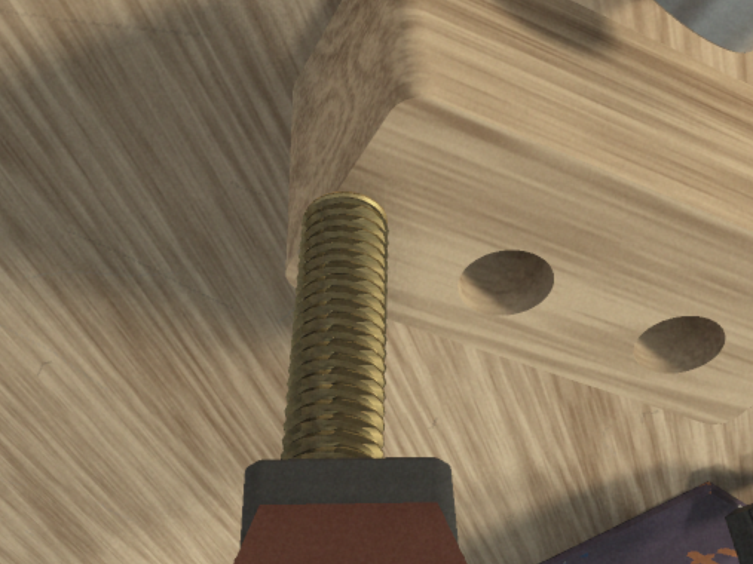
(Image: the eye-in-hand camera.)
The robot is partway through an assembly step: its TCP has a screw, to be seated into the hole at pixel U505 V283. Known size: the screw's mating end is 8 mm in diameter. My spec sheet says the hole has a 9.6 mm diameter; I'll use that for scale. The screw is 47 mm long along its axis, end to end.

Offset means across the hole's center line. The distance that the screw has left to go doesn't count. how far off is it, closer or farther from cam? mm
closer, 12 mm
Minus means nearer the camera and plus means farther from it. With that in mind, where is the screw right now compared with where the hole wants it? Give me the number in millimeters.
-12 mm
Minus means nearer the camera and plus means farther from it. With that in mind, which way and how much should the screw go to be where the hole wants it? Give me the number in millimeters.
+12 mm
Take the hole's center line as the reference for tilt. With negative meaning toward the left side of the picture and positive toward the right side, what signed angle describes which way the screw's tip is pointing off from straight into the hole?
+3°
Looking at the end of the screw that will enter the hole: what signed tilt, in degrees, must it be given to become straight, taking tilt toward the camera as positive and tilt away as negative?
-3°
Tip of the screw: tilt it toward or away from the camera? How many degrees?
Away, 3°
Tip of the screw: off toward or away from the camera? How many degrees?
Toward, 3°
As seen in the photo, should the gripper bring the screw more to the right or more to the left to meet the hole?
It should bring it more to the right.
